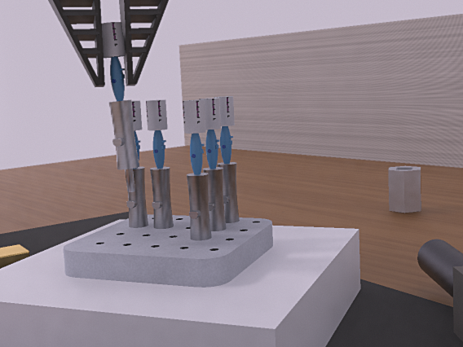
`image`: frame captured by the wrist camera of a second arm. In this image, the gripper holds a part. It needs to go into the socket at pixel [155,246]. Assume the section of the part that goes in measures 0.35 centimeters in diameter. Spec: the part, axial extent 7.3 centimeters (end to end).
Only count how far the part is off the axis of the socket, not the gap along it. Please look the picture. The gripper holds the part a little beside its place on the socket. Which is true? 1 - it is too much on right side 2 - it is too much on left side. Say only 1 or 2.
2

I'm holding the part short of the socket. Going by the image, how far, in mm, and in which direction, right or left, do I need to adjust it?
8.7 mm, right

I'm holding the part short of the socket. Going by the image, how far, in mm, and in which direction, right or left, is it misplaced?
8.7 mm, left

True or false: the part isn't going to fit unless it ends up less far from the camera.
True

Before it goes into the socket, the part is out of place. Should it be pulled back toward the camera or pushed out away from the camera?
Pulled back

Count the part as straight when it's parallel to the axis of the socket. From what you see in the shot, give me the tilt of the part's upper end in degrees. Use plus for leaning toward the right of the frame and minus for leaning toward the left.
-3°

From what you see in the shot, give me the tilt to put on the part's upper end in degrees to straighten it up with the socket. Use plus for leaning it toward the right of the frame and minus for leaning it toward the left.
3°

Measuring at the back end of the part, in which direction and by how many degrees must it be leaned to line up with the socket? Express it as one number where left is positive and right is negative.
-3°
